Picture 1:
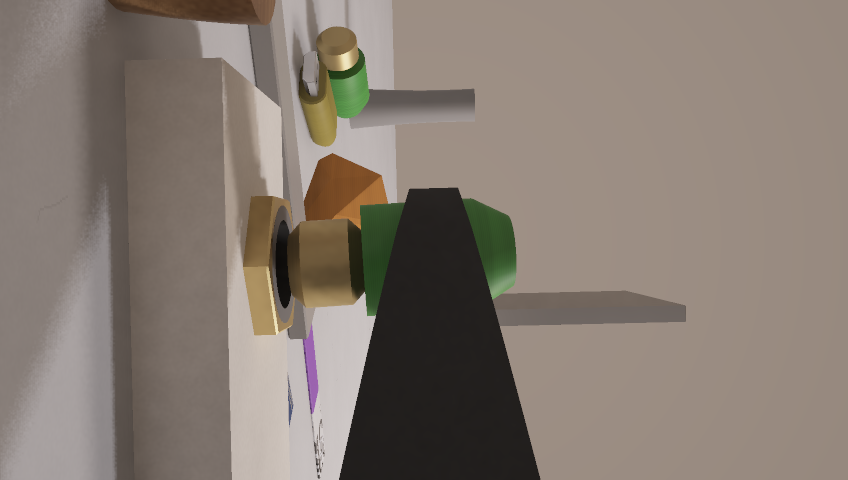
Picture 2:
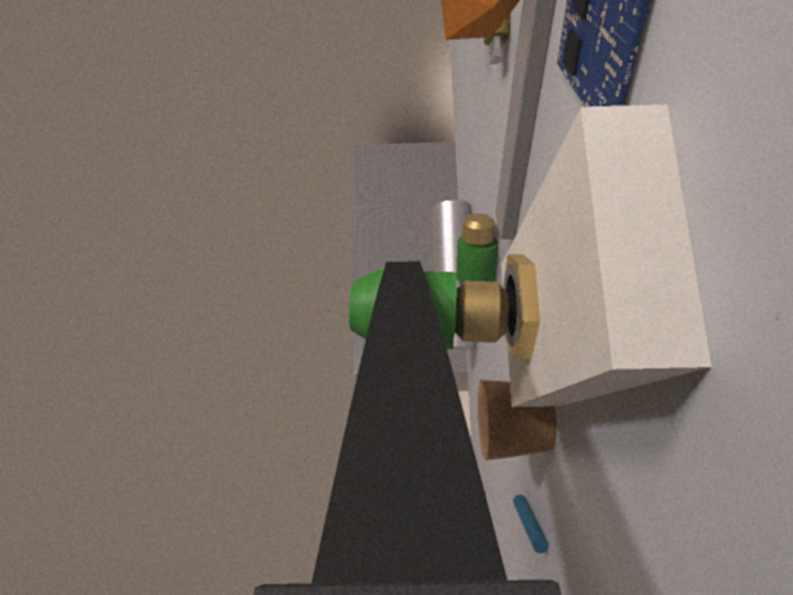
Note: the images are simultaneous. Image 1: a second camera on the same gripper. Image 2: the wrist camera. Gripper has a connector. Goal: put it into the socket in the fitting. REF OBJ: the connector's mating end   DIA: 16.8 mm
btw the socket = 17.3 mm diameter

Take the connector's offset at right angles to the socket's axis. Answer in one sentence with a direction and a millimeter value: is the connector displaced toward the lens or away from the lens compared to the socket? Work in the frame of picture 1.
It is displaced 2.2 mm toward the lens.

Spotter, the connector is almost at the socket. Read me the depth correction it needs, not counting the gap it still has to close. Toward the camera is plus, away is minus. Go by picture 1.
-2.2 mm

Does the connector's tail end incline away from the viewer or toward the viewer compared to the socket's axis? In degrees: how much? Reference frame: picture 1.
away, 5°

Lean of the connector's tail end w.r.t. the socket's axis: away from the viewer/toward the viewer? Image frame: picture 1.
away

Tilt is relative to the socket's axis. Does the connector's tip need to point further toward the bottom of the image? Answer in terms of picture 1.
No

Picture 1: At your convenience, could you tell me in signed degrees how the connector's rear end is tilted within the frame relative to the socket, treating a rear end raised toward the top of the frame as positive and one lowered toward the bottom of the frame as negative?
+2°

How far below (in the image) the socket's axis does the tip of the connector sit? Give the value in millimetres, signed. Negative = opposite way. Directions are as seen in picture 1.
0.3
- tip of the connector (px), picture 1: [291, 265]
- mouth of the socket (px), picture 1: [284, 264]
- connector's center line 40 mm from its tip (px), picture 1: [496, 251]
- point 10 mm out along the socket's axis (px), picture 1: [335, 262]
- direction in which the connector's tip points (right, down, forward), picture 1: [-1.00, 0.07, -0.06]
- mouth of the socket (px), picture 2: [511, 305]
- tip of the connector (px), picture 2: [505, 312]
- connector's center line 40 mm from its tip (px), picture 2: [361, 306]
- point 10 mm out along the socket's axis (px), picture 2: [474, 306]
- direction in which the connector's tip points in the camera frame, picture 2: [1.00, 0.04, -0.08]
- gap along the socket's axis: 1.7 mm
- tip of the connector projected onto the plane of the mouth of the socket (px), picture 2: [511, 312]
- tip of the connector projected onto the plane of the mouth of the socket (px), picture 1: [282, 265]

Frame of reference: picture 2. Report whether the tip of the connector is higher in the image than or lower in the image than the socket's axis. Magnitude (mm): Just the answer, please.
lower, 2.1 mm

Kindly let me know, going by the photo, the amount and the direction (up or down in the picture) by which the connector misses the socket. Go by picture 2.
Down, 2.1 mm
